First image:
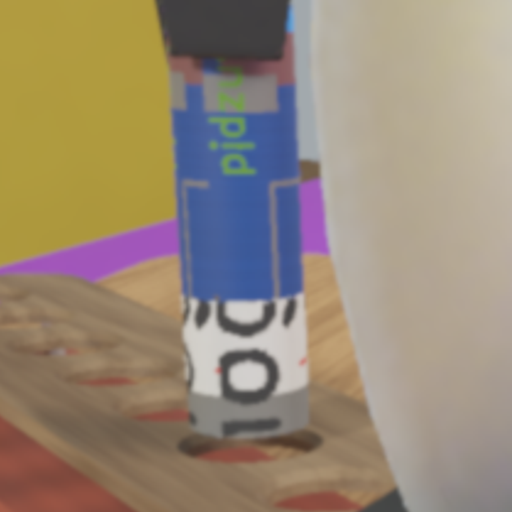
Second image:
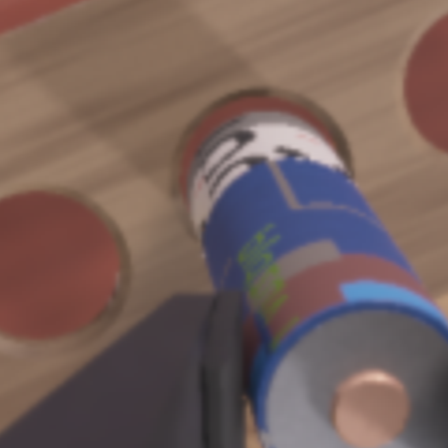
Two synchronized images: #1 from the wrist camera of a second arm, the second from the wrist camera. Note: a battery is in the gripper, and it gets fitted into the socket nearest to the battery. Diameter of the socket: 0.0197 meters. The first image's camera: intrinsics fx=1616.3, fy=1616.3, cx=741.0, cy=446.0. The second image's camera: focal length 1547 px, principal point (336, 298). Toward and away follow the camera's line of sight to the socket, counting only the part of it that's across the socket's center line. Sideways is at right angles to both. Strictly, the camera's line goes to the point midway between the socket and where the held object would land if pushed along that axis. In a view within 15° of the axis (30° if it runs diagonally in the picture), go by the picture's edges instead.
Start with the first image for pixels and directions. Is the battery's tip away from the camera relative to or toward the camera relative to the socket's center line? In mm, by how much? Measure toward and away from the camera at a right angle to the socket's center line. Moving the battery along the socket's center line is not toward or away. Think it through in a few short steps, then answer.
The first image: tip at (250, 424), socket at (251, 443)
The second image: tip at (263, 185), socket at (262, 178)
Let g be the gap along the axis, d the offset away from the first image's camera, and s the offset to the right in the first image
s ≈ 0.0 mm
In the first image it looks 3.0 mm out along the axis: 0.96 g + 0.27 d = 3.0
In the second image it looks -0.3 mm across the axis (right is positive): -0.89 d + 0.45 s = -0.3
Solving: g = 3.0 mm, d = 0.3 mm
Answer: away, 0.3 mm
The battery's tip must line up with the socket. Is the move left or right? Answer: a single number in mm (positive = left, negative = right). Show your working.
Tip at (250, 424), socket at (251, 443)
Gap along the axis ≈ 3.0 mm
Pushed straight in, it lands at (250, 442)
Its miss has a component of 0.2 px left
Scale that way ≈ 6.55 px/mm
Offset = 0.2 / 6.55 = 0.0 mm
Answer: 0.0
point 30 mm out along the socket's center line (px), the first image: (242, 256)
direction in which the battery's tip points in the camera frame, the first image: [-0.03, 0.96, 0.27]
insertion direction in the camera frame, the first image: [-0.04, 0.96, 0.27]
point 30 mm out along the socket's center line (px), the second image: (300, 256)
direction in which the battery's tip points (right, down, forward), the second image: [-0.17, -0.34, 0.92]
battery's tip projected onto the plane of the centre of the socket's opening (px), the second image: (259, 179)
